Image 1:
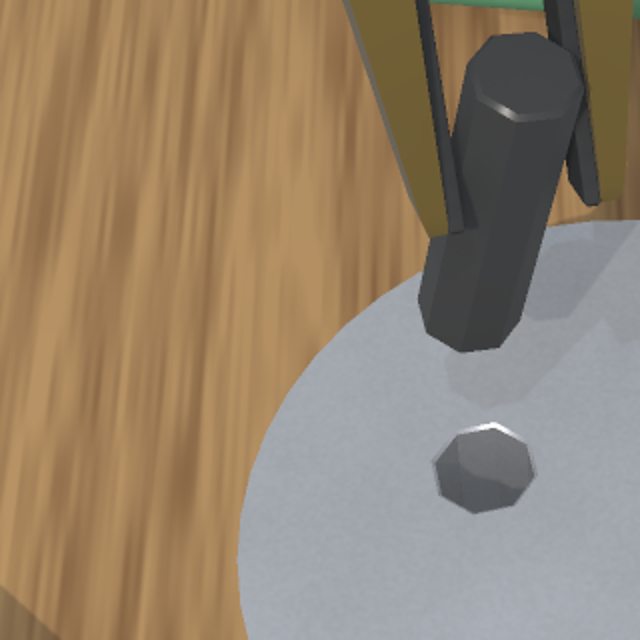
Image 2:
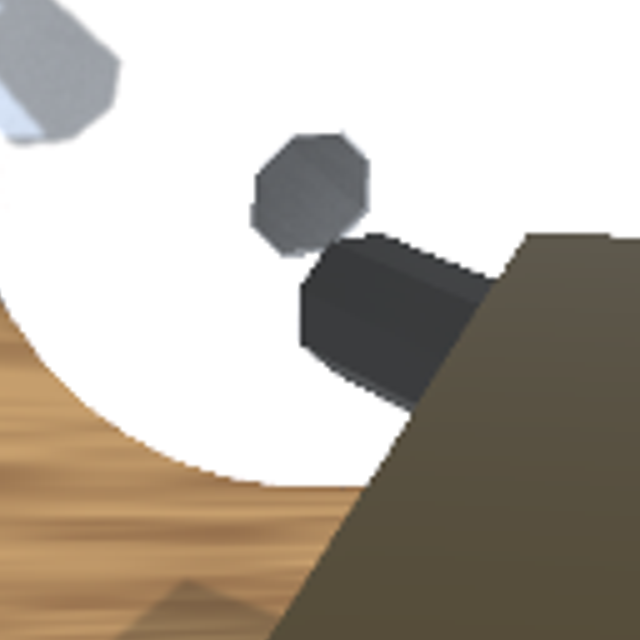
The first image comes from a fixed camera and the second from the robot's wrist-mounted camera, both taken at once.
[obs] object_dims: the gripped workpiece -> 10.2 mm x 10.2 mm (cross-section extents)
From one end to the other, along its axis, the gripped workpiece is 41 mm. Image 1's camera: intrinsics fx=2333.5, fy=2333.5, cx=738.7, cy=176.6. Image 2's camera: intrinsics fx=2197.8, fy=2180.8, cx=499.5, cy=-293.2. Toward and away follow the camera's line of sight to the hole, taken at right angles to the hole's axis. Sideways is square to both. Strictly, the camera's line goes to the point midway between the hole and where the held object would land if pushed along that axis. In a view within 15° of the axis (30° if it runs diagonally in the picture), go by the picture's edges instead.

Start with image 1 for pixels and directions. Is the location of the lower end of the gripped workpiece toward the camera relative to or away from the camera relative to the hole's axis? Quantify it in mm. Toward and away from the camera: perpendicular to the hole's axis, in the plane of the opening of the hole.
away, 6.0 mm
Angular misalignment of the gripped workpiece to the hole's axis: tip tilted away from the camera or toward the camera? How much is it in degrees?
away, 3°
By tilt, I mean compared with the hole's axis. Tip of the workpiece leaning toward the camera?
No
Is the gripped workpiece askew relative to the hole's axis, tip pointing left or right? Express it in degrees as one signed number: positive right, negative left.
-10
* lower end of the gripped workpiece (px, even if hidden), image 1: [468, 312]
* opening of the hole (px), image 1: [484, 467]
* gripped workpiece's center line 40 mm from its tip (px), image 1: [525, 79]
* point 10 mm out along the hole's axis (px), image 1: [480, 418]
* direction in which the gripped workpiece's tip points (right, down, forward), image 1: [-0.22, 0.58, 0.78]
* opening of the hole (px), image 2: [312, 194]
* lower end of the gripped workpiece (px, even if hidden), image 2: [354, 301]
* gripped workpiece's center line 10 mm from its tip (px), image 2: [423, 333]
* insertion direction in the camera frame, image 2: [-0.48, -0.17, 0.86]
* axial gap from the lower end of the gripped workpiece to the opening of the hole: 21.4 mm
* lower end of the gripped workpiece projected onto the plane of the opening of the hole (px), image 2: [246, 197]
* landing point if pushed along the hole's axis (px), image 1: [477, 422]
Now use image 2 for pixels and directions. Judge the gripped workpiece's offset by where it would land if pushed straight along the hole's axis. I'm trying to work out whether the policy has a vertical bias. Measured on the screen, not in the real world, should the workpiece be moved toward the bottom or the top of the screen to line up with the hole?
Top
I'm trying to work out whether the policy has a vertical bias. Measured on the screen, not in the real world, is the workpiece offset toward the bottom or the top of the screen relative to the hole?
Bottom
